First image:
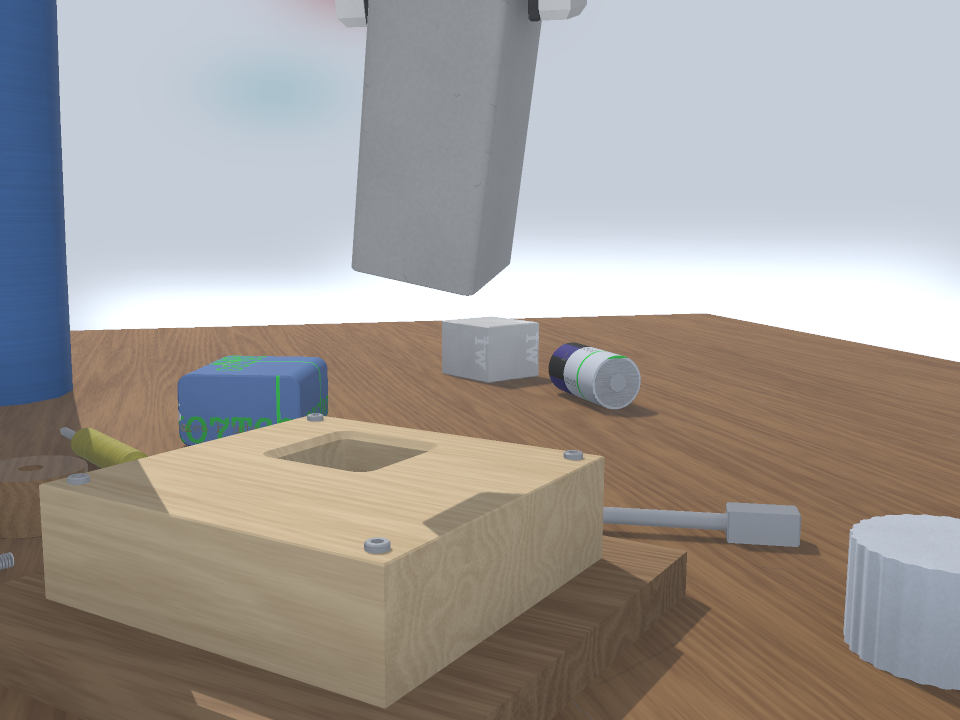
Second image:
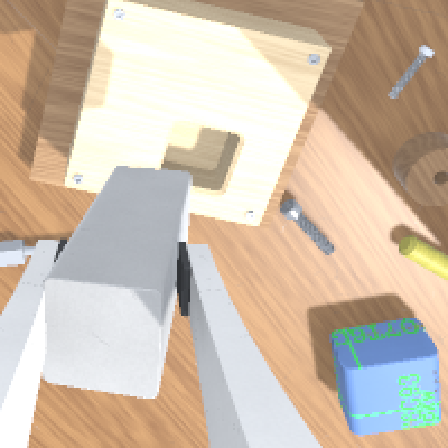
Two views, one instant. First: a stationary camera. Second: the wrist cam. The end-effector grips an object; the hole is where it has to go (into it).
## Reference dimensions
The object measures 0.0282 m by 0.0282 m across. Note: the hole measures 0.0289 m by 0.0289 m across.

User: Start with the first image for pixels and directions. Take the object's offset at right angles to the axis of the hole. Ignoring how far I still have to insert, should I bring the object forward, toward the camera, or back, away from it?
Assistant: I should bring it back.

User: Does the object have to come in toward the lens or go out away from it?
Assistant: out

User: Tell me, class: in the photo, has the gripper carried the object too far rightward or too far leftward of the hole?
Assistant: It has carried it too far rightward.

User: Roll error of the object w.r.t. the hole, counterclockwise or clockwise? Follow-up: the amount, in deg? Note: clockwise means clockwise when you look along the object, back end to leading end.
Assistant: 13° counterclockwise

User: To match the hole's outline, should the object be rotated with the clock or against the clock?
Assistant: with

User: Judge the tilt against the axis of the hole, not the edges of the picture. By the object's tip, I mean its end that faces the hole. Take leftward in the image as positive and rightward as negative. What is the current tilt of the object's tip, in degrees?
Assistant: 5°

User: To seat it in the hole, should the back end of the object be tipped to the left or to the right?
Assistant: left

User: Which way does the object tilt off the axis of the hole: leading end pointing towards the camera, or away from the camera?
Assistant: Away
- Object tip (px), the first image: [433, 266]
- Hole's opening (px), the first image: [352, 449]
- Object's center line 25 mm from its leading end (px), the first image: [444, 154]
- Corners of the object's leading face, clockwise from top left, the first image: [347, 269], [400, 238], [512, 262], [471, 297]
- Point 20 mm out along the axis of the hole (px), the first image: [351, 367]
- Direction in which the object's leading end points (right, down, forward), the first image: [-0.11, 0.91, 0.39]
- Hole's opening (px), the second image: [198, 159]
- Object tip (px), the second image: [150, 205]
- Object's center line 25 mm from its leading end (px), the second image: [140, 231]
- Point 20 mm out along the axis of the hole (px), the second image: [204, 183]
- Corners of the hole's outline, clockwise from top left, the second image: [175, 122], [242, 137], [221, 194], [157, 180]
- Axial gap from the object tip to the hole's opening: 44.7 mm
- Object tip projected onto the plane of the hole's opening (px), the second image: [145, 147]
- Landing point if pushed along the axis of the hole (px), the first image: [433, 462]
